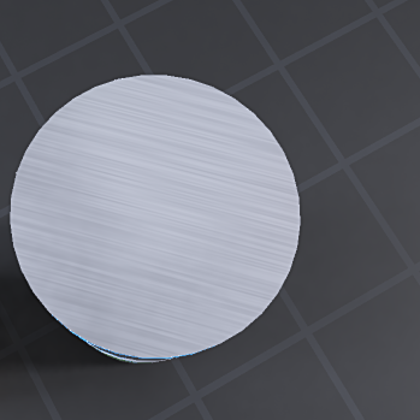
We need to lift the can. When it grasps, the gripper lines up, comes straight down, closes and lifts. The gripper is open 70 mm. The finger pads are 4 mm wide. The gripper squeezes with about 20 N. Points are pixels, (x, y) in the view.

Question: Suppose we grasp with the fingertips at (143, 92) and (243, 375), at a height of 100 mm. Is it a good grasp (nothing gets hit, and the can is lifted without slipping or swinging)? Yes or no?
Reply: Yes
